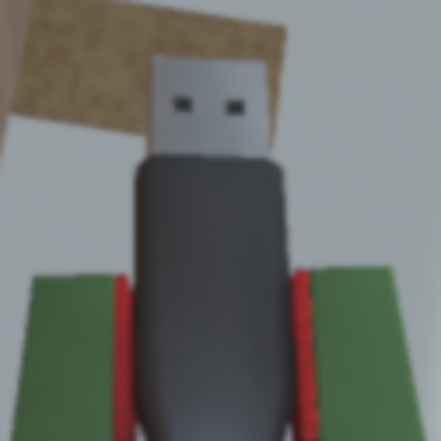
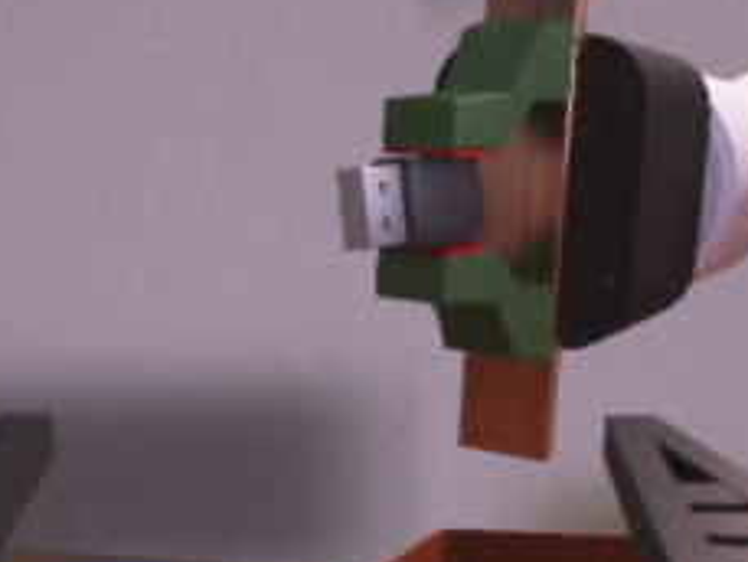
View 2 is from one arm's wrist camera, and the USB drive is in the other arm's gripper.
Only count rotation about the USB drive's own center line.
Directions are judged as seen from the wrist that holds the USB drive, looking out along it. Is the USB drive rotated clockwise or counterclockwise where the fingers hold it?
Clockwise
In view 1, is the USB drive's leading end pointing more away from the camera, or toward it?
Away
